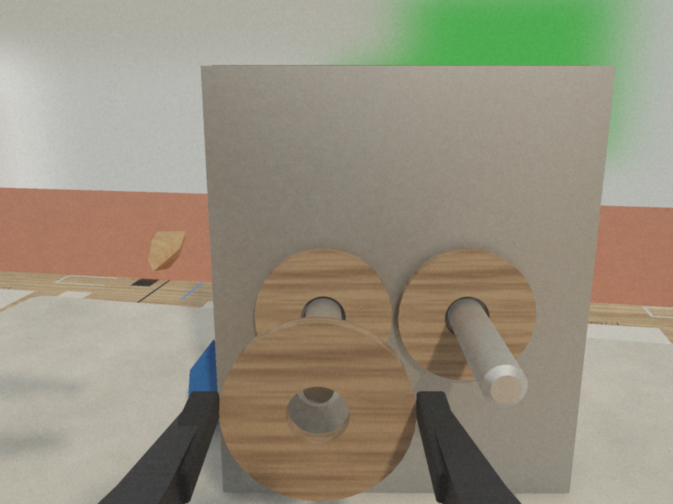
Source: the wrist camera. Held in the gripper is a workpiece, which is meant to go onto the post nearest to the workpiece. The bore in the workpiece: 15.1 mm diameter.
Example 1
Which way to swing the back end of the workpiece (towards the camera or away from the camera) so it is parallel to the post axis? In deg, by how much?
0°

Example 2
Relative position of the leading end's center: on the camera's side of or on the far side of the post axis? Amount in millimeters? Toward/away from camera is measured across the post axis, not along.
Camera's side, 0.8 mm

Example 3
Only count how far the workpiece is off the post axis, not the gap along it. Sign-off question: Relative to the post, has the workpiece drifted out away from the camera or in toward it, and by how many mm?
In toward the camera, 0.8 mm
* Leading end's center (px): (318, 406)
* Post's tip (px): (318, 389)
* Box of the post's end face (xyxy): [302, 375, 334, 403]
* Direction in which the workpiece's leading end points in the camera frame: [0.01, -0.25, 0.97]
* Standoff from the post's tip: 10.3 mm
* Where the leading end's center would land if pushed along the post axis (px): (319, 386)
